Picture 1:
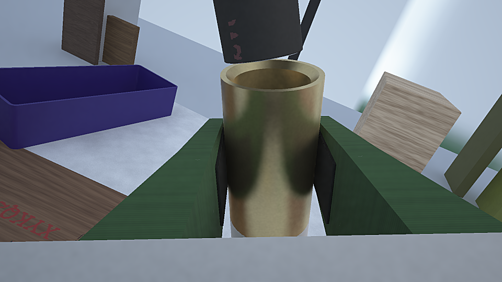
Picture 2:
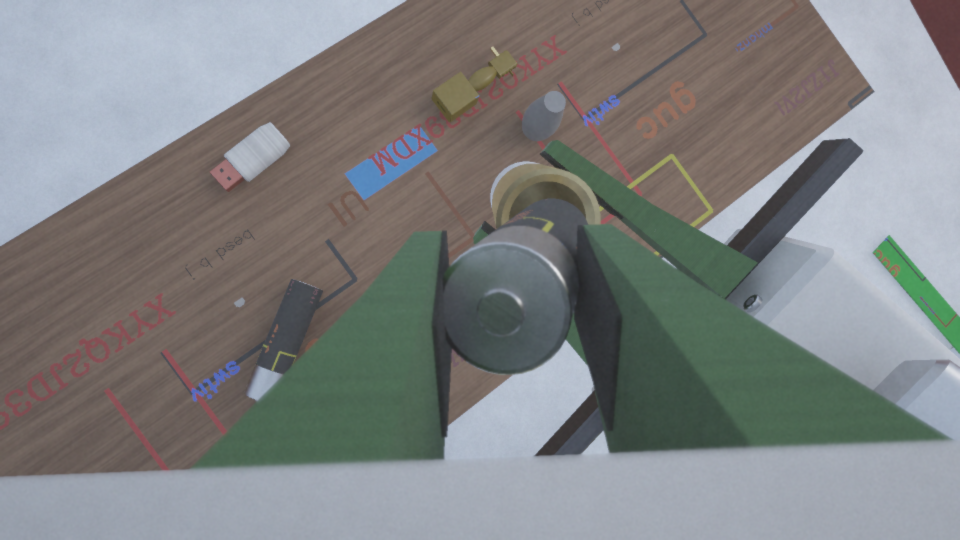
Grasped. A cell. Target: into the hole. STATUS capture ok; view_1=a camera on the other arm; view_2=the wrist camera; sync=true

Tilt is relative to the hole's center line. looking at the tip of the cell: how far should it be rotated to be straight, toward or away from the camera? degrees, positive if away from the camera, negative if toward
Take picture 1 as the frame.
+9°
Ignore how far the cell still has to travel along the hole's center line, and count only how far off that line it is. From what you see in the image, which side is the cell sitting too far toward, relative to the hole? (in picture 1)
The left
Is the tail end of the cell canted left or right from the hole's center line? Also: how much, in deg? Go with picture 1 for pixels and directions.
left, 9 degrees
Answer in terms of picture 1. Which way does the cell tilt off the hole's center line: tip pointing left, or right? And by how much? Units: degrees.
right, 9 degrees
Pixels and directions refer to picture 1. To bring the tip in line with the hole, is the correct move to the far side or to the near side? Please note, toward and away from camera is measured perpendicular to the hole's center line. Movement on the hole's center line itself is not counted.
far side
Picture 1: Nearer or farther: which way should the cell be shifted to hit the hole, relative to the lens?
Farther
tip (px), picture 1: [263, 56]
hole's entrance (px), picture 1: [272, 72]
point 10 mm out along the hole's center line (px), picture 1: [273, 30]
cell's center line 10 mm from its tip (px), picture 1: [256, 10]
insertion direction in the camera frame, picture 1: [0.02, 0.86, 0.51]
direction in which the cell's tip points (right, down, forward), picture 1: [0.16, 0.92, 0.35]
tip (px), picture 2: [551, 236]
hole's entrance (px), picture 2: [548, 221]
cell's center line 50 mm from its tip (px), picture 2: [519, 285]
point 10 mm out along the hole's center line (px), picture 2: [553, 226]
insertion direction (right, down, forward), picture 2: [0.00, -0.20, 0.98]
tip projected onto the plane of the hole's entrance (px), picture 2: [549, 234]
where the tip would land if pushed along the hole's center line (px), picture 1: [263, 75]
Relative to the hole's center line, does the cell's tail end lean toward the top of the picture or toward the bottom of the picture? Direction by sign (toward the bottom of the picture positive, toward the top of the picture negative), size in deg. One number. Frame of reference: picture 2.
0
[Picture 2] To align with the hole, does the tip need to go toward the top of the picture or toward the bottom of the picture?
up
